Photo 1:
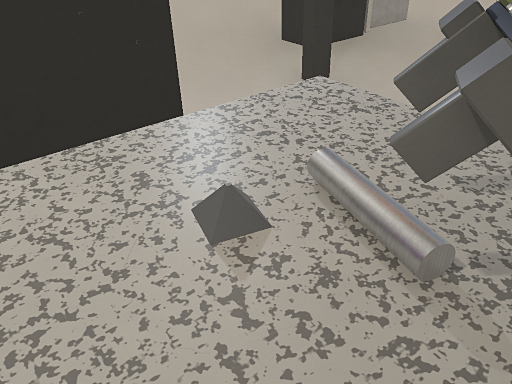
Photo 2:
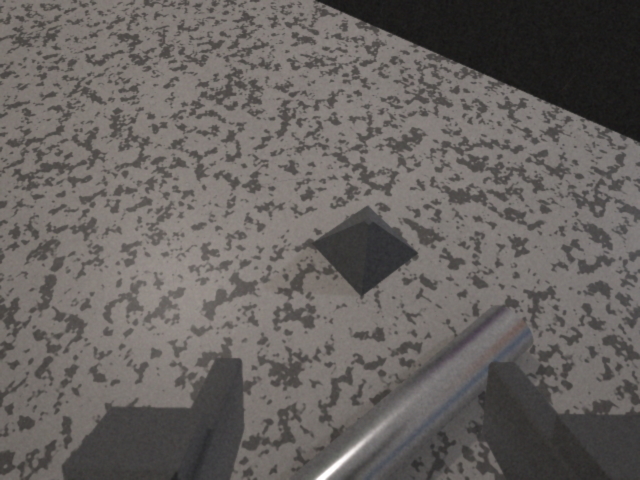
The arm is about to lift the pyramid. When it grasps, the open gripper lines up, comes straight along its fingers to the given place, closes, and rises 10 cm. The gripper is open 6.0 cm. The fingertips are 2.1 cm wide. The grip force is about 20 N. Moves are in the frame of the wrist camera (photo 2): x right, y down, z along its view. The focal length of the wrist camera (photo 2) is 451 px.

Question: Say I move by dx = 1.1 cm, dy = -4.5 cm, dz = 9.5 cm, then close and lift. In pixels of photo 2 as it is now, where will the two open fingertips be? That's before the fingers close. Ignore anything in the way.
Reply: [301, 225] and [432, 226]

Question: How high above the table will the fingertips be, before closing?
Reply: 1.5 cm

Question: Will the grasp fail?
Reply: Yes
